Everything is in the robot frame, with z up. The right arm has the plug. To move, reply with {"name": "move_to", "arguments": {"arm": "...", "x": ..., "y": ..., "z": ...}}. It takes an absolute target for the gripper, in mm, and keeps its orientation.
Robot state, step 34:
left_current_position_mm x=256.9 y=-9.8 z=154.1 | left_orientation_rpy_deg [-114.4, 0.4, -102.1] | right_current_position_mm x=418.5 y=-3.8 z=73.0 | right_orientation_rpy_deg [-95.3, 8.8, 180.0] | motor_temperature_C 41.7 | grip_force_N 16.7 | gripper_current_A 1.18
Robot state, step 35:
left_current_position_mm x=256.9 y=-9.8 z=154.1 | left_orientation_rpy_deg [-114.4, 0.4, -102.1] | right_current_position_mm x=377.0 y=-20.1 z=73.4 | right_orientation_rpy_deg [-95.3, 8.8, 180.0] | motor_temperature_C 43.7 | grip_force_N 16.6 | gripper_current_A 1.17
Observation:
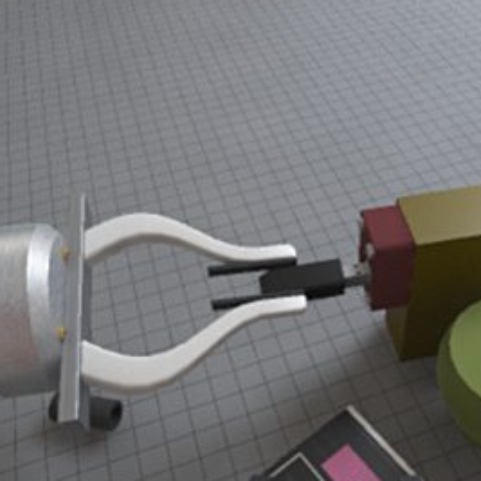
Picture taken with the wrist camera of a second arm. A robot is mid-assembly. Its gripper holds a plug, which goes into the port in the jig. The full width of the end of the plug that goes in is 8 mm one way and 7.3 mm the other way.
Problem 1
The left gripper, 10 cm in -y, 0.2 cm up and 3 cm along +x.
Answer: {"name": "move_to", "arguments": {"arm": "left", "x": 286.9, "y": -109.8, "z": 156.1}}

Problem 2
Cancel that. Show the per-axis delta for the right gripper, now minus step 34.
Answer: x=-41.5 y=-16.3 z=0.4

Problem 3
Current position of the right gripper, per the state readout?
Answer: x=377.0 y=-20.1 z=73.4
